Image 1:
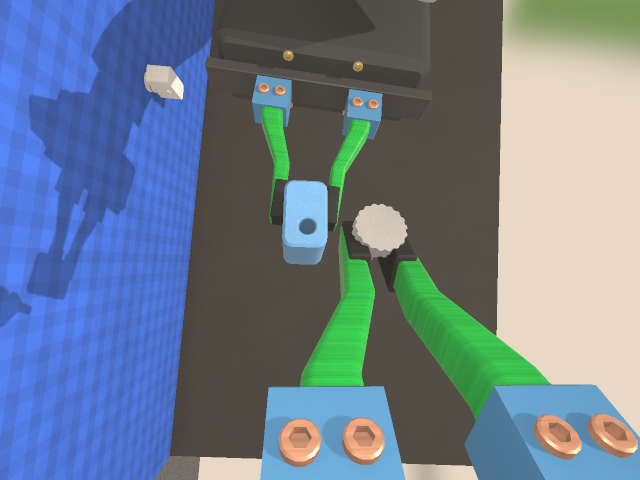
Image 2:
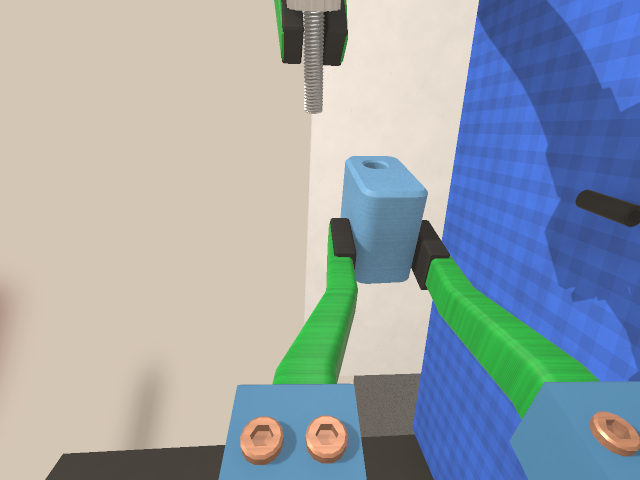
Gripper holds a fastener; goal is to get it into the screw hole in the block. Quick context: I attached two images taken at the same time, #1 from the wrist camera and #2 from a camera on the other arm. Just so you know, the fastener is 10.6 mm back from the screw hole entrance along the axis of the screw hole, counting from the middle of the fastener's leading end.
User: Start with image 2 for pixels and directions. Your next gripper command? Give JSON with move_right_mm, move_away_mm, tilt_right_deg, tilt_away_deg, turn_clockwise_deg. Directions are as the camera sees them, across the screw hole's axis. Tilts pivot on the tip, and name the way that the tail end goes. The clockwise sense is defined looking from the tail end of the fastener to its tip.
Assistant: {"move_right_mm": 20.3, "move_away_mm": -16.0, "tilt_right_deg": 1, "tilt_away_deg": 8, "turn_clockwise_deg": 0}
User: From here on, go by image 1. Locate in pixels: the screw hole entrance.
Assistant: (307,225)
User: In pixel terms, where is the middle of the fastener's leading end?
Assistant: (355,269)
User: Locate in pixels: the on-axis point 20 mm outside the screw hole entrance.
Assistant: (309,204)
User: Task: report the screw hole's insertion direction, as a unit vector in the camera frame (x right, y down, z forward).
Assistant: [-0.10, 0.33, 0.94]
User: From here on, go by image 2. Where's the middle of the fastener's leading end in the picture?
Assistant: (313,110)
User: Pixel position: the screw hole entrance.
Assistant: (375,164)
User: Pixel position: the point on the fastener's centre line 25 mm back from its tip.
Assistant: (313,19)
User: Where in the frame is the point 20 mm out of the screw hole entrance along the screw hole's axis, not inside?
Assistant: (385,91)
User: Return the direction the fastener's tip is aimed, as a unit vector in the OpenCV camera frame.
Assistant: [-0.02, 0.77, 0.63]
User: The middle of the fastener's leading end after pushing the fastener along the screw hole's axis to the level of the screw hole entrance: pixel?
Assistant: (312,143)
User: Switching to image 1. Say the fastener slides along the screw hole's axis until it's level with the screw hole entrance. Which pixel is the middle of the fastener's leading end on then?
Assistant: (349,276)
